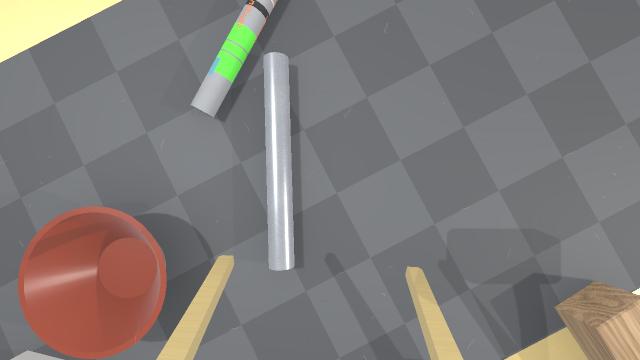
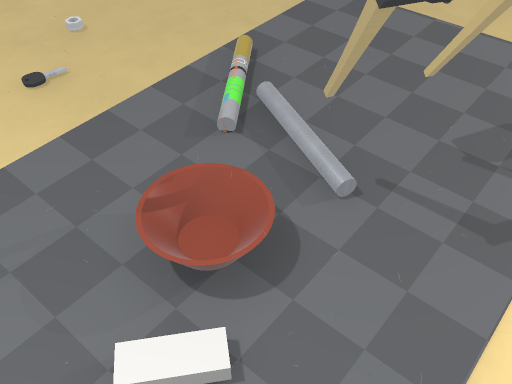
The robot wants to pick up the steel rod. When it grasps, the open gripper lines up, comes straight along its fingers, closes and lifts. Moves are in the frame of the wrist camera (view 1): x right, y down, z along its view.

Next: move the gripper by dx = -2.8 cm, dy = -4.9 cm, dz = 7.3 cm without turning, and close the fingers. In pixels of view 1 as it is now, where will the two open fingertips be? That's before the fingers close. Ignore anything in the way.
[228, 154] and [329, 160]

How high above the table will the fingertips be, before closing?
0.6 cm

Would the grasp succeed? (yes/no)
yes

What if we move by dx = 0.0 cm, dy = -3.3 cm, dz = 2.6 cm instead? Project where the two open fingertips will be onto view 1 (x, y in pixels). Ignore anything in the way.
[250, 177] and [389, 185]

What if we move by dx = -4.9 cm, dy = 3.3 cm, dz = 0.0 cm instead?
[111, 342] and [282, 354]

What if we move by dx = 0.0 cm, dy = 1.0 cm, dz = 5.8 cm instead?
[263, 248] and [375, 255]

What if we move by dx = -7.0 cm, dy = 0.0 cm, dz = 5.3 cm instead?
[145, 233] and [259, 240]

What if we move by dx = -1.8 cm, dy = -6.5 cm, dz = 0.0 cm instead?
[189, 98] and [361, 107]

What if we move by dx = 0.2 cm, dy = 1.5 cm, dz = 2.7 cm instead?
[254, 272] and [391, 281]
